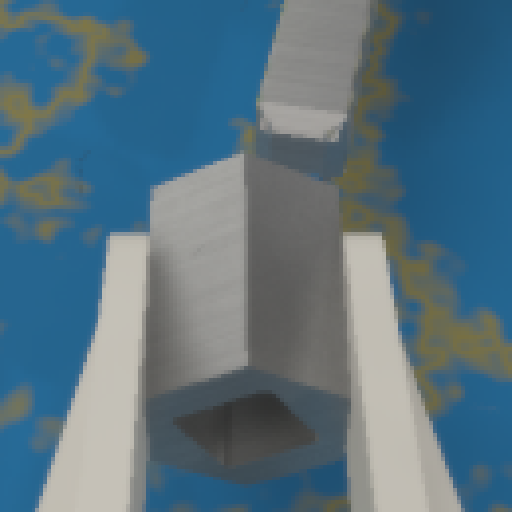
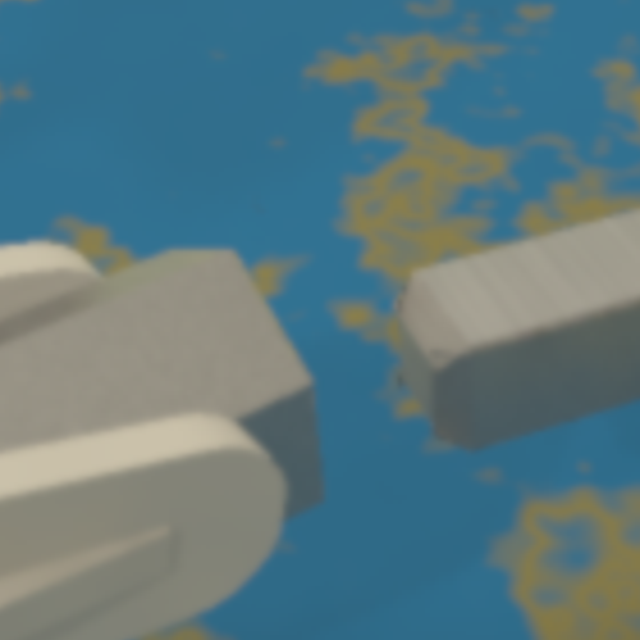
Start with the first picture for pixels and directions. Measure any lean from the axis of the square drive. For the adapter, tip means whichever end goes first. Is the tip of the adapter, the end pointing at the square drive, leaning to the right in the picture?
No
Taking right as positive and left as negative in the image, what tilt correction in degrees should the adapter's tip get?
11.6°
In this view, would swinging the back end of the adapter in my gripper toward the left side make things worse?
No
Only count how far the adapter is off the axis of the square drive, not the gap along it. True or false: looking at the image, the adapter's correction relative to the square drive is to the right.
True
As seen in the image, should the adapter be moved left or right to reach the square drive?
Right
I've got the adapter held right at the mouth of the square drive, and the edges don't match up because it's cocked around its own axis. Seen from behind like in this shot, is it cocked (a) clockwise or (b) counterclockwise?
b
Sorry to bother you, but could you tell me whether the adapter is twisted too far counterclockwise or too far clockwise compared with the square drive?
Counterclockwise
